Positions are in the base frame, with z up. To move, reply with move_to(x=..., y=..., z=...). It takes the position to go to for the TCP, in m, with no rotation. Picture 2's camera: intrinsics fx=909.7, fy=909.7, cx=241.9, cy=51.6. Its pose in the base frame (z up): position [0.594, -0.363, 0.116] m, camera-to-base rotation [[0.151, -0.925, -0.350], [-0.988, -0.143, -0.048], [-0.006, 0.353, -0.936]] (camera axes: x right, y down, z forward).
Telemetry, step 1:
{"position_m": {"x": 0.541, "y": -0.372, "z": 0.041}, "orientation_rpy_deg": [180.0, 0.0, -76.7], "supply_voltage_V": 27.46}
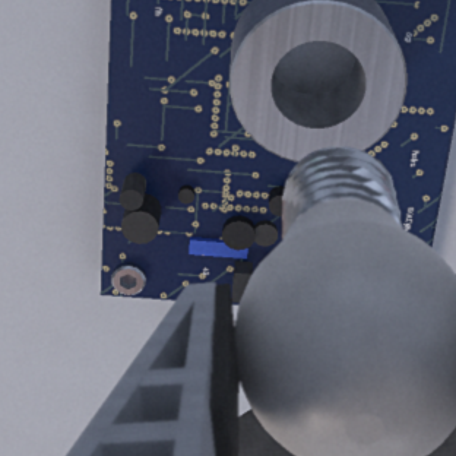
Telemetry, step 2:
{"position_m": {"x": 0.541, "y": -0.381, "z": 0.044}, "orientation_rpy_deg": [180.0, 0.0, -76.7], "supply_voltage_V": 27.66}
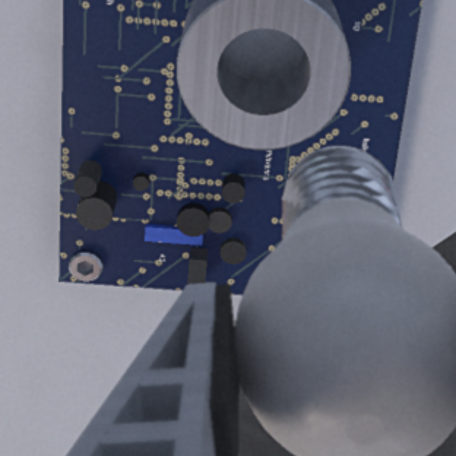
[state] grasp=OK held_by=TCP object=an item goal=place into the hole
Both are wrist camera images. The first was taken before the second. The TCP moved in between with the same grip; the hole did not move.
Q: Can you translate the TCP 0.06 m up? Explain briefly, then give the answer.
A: Now at {"x": 0.541, "y": -0.381, "z": 0.044}
Move by {"x": 0.000, "y": 0.000, "z": 0.060}
x: 0.541 + 0.000 = 0.541
y: -0.381 + 0.000 = -0.381
z: 0.044 + 0.060 = 0.104
=> move_to(x=0.541, y=-0.381, z=0.104)
